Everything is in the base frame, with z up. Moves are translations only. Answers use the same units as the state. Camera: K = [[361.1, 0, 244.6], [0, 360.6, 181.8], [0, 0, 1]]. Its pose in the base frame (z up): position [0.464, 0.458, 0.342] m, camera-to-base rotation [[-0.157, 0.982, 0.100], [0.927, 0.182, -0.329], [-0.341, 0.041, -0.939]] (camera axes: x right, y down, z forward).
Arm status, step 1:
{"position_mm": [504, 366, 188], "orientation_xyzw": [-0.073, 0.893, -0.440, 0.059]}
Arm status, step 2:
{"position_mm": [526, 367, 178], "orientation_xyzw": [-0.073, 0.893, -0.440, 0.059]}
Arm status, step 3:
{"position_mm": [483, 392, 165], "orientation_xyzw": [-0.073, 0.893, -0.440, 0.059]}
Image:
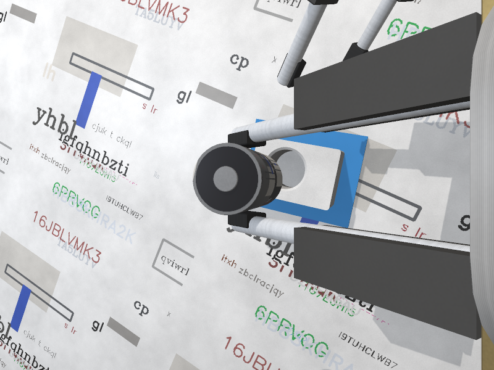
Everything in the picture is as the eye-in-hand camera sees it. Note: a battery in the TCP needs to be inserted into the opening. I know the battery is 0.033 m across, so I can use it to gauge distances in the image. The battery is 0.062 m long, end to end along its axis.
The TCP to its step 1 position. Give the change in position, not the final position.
[21, -26, 23]

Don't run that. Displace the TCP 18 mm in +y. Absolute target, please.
[483, 410, 165]
